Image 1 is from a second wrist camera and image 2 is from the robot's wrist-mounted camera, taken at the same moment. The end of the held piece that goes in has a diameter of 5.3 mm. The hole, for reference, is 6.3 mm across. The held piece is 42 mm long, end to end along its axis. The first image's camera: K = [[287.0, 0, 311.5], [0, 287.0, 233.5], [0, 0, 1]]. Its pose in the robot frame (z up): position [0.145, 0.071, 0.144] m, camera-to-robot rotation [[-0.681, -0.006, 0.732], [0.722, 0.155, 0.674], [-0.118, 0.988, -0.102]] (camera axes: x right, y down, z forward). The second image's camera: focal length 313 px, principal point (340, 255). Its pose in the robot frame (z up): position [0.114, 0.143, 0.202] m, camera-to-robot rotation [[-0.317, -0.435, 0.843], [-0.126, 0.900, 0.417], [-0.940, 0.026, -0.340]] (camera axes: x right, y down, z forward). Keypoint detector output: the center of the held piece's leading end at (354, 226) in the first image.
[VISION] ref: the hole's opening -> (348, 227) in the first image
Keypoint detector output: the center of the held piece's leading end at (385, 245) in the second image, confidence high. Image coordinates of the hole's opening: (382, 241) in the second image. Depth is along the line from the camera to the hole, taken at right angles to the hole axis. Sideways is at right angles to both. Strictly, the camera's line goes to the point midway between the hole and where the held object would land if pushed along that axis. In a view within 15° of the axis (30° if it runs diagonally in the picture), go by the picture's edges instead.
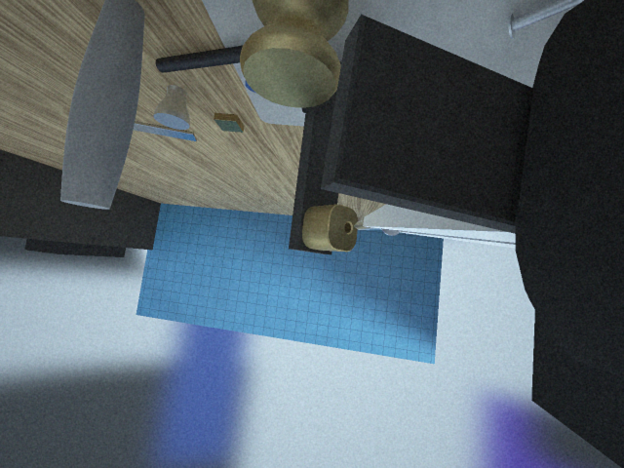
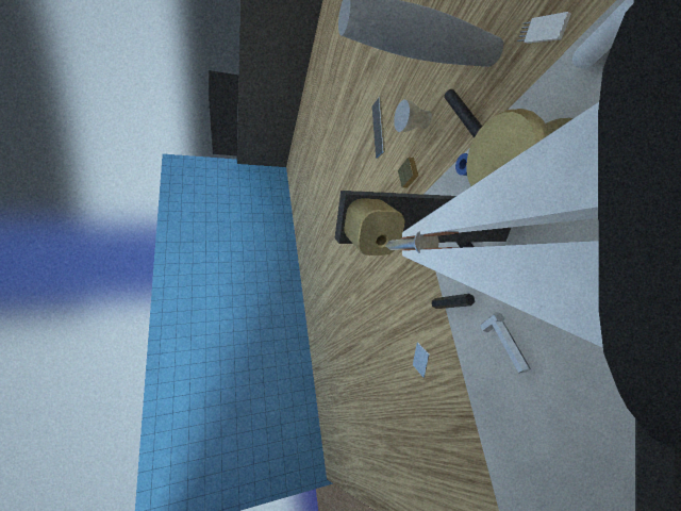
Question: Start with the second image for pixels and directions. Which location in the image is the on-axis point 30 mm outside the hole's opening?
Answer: (408, 265)

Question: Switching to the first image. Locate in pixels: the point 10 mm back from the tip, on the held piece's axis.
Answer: (361, 225)

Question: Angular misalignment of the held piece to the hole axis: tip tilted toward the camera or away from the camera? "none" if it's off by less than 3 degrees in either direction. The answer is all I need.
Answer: away

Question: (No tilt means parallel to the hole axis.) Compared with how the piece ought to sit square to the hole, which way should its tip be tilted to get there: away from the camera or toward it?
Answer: Toward it

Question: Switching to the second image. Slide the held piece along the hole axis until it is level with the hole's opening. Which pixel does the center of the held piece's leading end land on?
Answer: (383, 243)

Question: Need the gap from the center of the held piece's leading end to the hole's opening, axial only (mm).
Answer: 2.7 mm

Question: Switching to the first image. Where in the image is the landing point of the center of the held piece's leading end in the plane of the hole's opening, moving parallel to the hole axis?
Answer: (350, 226)

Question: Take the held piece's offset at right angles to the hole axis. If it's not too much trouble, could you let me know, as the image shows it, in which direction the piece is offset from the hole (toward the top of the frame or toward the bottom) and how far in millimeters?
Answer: Toward the top of the frame, 1.0 mm

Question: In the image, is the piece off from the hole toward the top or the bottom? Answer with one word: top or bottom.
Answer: top

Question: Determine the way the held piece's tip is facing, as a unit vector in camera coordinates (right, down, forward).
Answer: [-0.28, 0.01, 0.96]

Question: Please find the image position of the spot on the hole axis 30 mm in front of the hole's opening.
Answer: (392, 227)

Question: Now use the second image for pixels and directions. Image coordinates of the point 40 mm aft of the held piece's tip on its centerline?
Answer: (424, 242)
